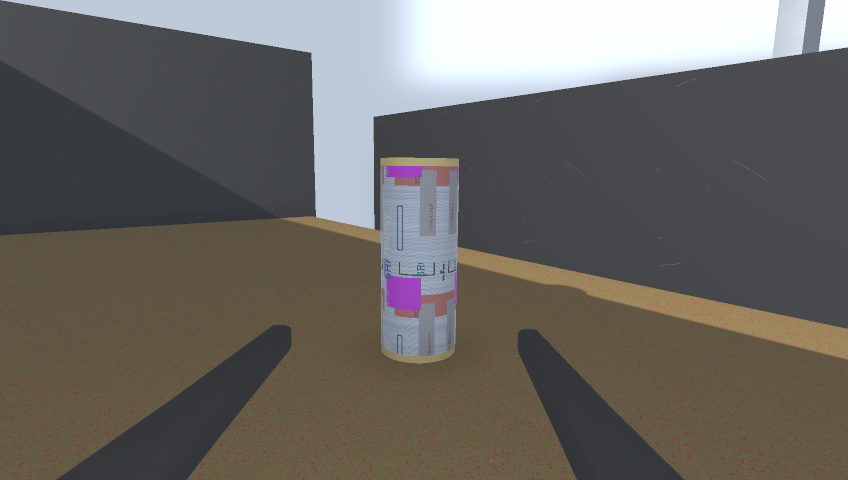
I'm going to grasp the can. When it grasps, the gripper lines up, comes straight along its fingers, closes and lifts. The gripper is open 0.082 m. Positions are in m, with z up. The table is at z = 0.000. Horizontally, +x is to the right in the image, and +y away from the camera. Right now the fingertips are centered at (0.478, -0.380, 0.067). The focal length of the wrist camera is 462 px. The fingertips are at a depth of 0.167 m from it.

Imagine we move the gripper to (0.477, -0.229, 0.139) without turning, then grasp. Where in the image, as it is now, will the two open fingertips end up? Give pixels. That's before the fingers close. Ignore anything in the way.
(350, 150) and (474, 151)

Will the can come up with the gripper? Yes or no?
No

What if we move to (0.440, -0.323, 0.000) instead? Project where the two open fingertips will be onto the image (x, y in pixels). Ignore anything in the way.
(253, 420) and (414, 423)

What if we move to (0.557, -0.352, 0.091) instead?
(499, 259) and (699, 261)
